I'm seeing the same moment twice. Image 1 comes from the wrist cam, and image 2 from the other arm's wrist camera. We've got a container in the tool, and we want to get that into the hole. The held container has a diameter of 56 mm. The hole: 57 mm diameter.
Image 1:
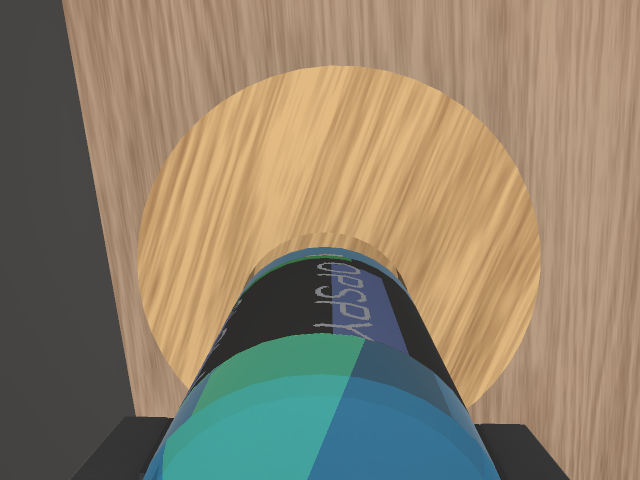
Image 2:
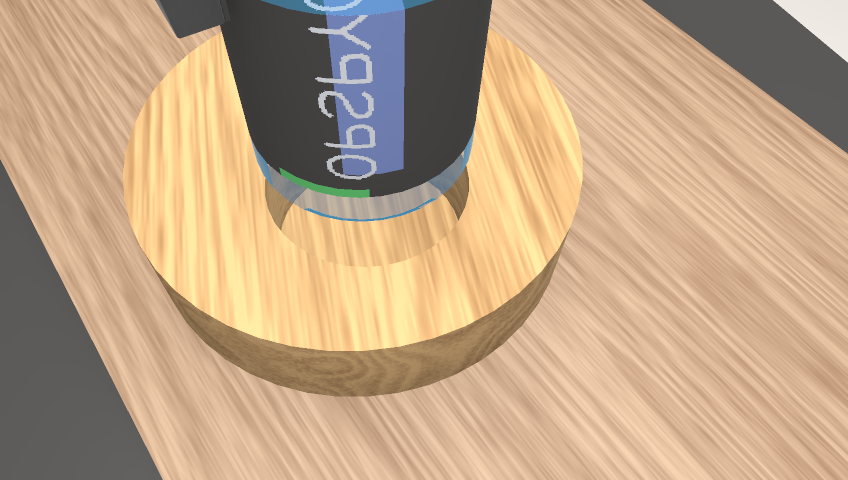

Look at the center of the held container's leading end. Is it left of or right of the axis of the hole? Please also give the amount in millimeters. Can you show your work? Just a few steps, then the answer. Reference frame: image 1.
Leading end at [324, 336], hole at [325, 316]
Gap along the axis ≈ 17.2 mm
Pushed straight in, it lands at [325, 314]
Its miss has a component of 0.1 px right
Scale that way ≈ 3.01 px/mm
Offset = 0.1 / 3.01 = 0.0 mm
So: 0.0 mm

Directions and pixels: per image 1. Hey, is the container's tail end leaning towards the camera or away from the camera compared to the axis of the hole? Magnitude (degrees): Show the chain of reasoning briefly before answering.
If it were straight, the container would be seen about 24° from end-on
It's seen about 24° from end-on
Its tail end leans 24 - 24 = 0°
So: 0°
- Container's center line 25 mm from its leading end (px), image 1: [324, 378]
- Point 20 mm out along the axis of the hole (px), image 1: [324, 342]
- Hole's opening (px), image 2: [367, 179]
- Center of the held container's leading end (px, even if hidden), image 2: [364, 137]
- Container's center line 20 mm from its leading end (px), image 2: [360, 80]
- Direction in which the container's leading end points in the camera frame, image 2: [-0.03, 0.54, 0.84]
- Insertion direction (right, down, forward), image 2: [-0.03, 0.54, 0.84]
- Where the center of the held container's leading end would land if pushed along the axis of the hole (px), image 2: [366, 178]
